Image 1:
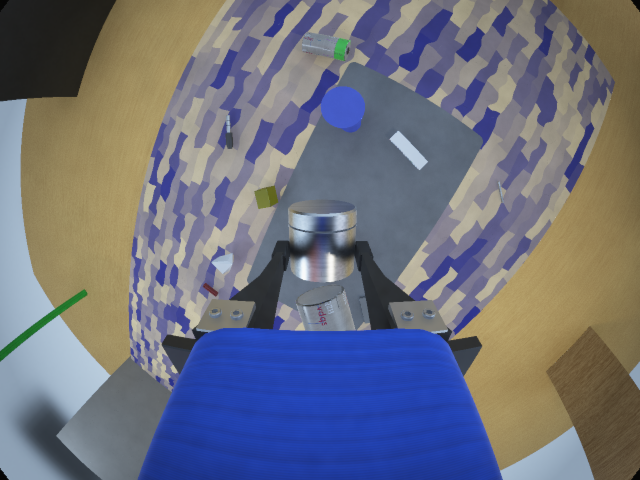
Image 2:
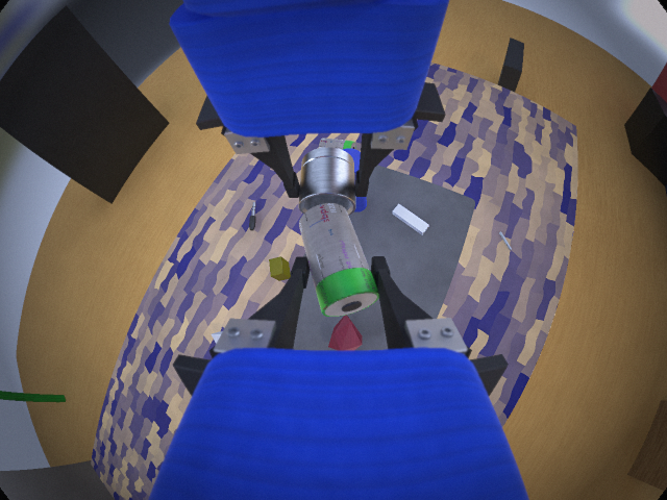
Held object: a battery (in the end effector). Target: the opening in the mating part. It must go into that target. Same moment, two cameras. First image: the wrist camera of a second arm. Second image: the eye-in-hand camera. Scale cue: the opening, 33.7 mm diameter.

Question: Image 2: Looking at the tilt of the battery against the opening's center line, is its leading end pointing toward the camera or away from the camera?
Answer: Away

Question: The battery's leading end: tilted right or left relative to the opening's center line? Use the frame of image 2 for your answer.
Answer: Left

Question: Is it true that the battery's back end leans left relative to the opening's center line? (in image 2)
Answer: No

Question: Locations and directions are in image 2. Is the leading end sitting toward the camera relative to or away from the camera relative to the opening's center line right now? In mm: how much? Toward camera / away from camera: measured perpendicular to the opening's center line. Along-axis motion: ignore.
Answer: Toward, 10.6 mm
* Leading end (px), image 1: (319, 294)
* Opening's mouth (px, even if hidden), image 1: (322, 266)
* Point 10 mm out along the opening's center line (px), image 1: (322, 280)
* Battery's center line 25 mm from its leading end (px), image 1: (329, 326)
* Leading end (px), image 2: (323, 220)
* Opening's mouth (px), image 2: (327, 208)
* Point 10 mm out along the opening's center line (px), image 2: (326, 220)
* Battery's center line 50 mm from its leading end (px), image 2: (345, 287)
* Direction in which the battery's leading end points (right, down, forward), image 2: [-0.27, -0.82, 0.51]
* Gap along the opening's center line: 14.7 mm
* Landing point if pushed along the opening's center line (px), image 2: (323, 200)
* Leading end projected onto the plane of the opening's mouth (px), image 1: (319, 274)

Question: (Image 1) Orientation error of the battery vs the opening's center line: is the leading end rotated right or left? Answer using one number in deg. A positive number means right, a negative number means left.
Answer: -16
